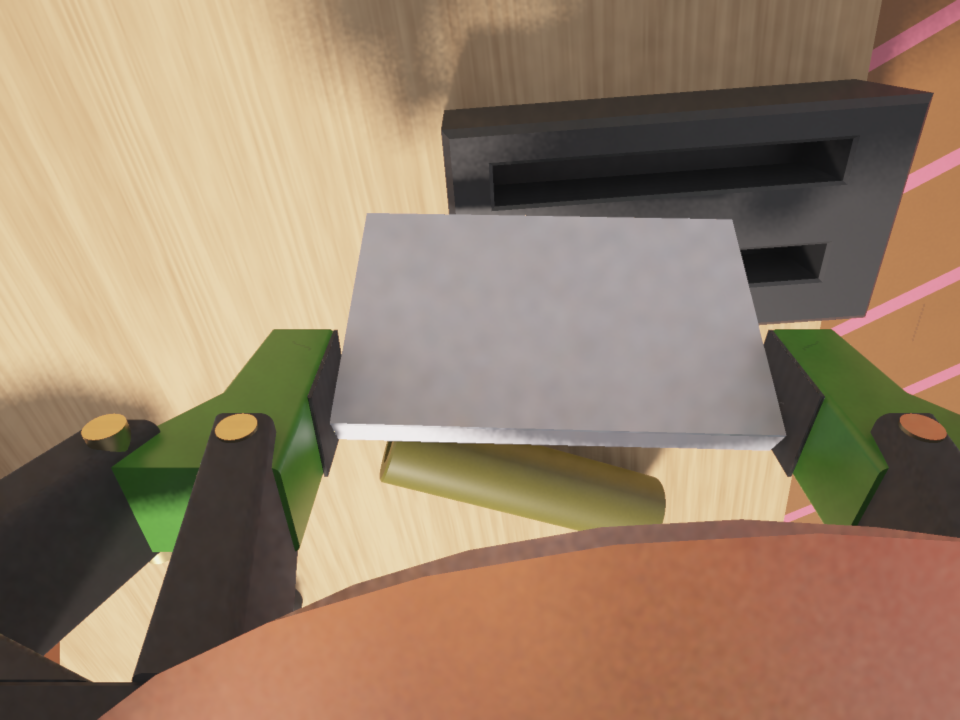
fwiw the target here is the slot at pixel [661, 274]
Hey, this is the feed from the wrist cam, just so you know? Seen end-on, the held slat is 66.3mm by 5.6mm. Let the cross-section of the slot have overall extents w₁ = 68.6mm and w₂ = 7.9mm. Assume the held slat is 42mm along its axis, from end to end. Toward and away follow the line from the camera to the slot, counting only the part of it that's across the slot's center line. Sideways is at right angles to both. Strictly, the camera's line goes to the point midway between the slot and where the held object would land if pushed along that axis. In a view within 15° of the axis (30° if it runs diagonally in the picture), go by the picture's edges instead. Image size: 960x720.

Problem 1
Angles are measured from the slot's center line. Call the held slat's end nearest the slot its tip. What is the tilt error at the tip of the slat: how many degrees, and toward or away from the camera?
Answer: 22° toward the camera
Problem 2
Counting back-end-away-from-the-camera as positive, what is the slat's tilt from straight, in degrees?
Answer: 22 degrees
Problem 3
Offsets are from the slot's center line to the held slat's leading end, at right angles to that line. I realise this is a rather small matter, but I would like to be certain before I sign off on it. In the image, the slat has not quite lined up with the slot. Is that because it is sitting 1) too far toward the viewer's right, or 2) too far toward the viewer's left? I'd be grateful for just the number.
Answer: 2
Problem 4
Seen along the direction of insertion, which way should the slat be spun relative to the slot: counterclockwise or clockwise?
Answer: It should be spun counterclockwise.
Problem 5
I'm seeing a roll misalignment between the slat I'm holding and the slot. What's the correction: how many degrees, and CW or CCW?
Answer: 3° CCW
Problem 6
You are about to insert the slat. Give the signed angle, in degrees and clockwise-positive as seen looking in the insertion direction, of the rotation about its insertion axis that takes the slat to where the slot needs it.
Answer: -3°
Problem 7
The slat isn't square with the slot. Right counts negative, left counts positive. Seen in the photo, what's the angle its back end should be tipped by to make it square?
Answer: -19°
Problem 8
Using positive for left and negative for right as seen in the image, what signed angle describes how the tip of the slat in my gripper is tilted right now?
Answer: -19°
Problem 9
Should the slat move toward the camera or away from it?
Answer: away
